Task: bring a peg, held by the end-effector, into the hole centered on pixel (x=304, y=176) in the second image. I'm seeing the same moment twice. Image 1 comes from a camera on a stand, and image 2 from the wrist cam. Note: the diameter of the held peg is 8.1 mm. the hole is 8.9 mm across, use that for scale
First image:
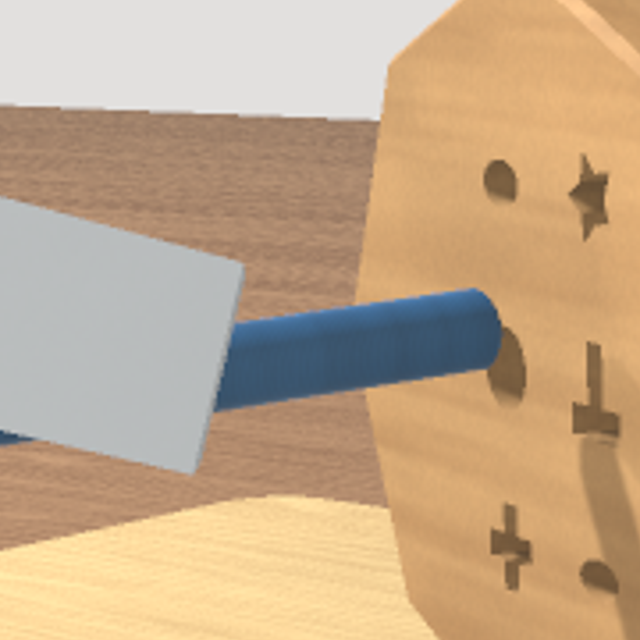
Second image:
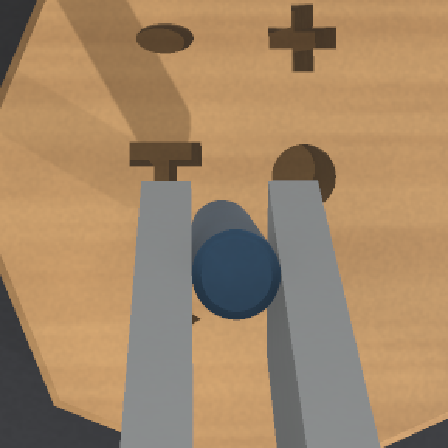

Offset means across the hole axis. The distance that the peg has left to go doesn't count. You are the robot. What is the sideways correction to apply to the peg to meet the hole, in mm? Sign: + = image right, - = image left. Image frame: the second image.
+12.2 mm
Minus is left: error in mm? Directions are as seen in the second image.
-12.2 mm
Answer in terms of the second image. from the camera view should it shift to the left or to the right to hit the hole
to the right
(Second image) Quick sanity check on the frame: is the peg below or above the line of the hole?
Below
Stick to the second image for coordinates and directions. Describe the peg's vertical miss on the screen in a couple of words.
Too far down
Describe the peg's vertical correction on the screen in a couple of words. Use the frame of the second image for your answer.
Move it up
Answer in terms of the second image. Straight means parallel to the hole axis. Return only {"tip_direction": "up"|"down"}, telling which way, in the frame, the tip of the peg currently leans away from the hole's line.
{"tip_direction": "down"}
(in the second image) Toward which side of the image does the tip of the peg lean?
Right
